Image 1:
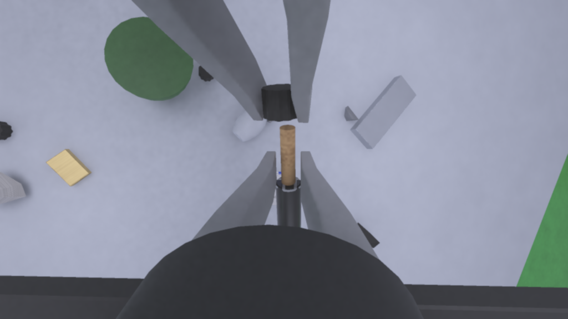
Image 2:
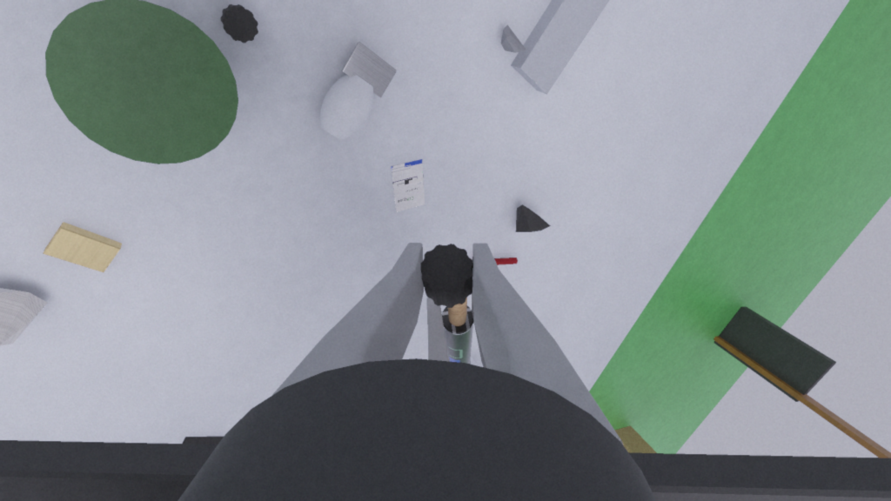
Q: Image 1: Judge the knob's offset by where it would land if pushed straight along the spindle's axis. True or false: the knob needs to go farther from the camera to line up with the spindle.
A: False

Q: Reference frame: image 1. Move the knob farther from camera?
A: No

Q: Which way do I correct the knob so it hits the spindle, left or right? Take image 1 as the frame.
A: right

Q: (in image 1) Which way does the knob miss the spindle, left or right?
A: left
